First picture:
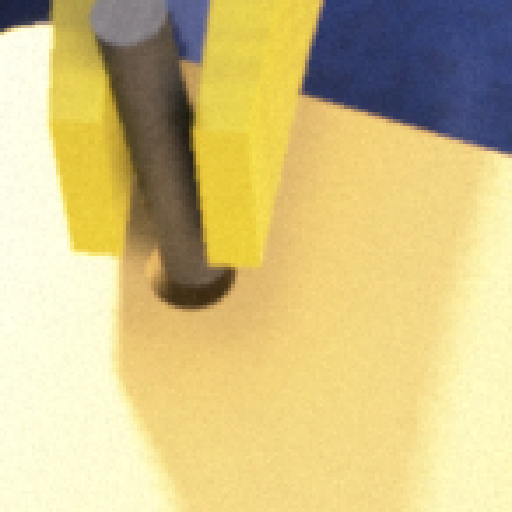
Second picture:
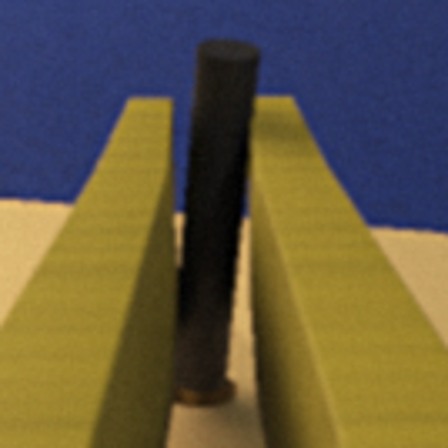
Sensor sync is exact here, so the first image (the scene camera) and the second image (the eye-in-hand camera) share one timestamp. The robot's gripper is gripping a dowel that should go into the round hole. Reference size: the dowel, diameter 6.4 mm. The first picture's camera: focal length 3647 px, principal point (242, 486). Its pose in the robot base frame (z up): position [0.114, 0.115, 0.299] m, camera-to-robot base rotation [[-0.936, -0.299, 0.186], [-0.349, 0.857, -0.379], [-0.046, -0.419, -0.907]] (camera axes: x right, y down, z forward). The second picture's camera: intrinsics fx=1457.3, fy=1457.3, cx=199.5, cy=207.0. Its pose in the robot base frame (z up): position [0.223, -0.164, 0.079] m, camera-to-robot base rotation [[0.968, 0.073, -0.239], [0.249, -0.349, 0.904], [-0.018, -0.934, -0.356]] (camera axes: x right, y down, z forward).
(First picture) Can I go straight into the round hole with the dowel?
No. Swing the dowel's back end 5° right and 5° towards the camera, pivoting on its bottom. Then slide it straight in.
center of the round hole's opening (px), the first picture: (192, 270)
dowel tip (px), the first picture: (195, 256)
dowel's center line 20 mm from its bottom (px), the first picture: (161, 133)
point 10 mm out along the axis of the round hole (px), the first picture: (185, 217)
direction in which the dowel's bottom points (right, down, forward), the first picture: [0.14, 0.48, 0.87]
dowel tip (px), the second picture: (198, 377)
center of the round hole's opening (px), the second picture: (201, 390)
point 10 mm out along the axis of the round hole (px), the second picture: (199, 306)
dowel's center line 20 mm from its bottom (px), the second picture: (213, 210)
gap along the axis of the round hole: 2 mm
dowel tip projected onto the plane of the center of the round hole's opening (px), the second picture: (198, 392)
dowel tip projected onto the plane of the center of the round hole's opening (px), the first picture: (196, 266)
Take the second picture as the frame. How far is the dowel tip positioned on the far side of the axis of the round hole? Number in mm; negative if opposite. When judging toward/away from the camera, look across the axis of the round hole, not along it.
0
